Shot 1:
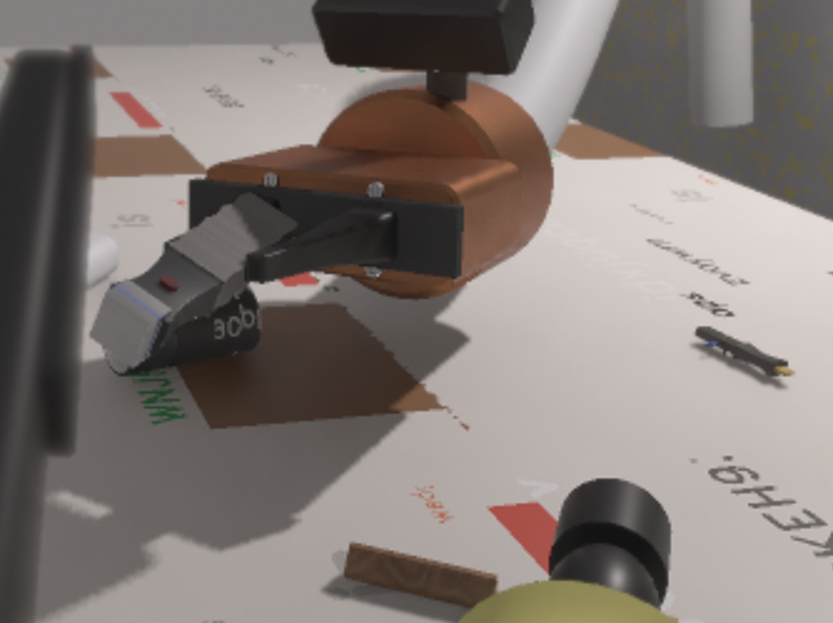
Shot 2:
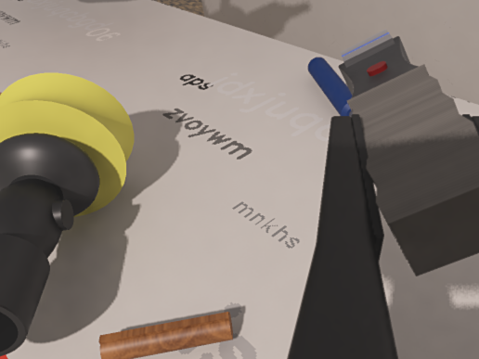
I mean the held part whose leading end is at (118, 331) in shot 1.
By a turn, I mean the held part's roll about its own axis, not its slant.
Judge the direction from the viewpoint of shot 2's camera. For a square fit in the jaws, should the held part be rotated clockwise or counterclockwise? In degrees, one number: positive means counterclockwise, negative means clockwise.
-28
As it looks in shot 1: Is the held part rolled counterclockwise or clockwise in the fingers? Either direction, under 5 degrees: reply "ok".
clockwise
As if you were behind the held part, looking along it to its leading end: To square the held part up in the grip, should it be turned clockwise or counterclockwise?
clockwise
